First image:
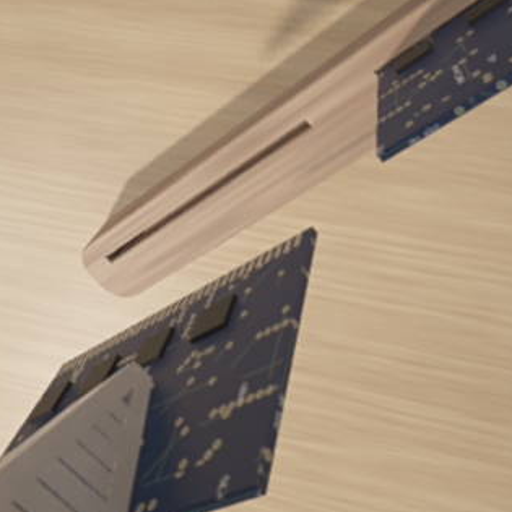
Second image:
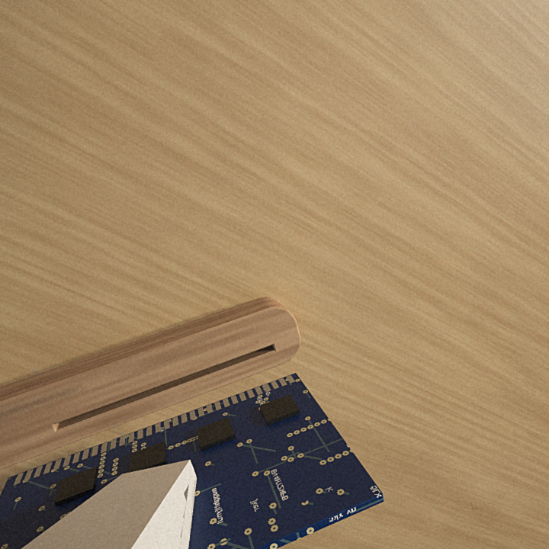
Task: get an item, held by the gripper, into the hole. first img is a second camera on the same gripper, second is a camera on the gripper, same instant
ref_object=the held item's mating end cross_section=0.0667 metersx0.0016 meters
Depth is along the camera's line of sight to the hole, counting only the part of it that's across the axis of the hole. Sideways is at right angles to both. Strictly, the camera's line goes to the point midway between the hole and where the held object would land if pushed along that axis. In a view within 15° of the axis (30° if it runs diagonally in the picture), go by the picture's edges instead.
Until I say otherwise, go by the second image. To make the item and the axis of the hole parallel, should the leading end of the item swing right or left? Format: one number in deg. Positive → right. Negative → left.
0
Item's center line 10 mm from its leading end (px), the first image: (154, 345)
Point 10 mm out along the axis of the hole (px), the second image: (170, 402)
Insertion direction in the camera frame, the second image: [-0.25, -0.21, 0.94]

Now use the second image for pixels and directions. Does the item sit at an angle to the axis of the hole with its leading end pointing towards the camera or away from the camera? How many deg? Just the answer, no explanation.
0°

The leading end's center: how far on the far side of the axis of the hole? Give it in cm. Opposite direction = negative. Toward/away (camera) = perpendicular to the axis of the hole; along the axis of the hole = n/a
-0.6

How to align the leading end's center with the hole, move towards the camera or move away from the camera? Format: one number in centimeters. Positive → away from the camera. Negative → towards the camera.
+0.6
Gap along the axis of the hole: 3.2 cm

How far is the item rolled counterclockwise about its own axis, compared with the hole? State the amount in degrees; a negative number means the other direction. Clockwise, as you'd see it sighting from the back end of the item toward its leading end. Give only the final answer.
-1
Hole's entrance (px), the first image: (198, 198)
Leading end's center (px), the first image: (174, 306)
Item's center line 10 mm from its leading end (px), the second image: (163, 449)
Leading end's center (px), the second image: (161, 424)
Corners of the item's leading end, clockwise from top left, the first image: (67, 361), (306, 228), (312, 235), (72, 366)
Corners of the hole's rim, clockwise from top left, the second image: (56, 424), (270, 346), (271, 351), (59, 429)
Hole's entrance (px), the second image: (169, 386)
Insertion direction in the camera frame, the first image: [0.20, -0.42, 0.88]
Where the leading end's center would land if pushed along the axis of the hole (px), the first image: (218, 216)
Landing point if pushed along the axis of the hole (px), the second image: (159, 368)
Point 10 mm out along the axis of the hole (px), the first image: (184, 221)
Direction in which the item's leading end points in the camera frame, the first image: [0.21, -0.42, 0.88]
